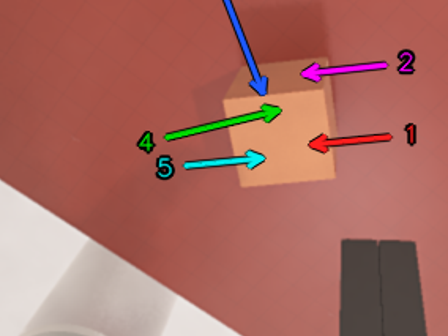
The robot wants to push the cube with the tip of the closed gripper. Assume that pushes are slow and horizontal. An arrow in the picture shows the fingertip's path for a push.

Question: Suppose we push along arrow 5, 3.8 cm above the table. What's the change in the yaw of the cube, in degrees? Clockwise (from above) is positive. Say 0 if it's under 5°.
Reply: -19
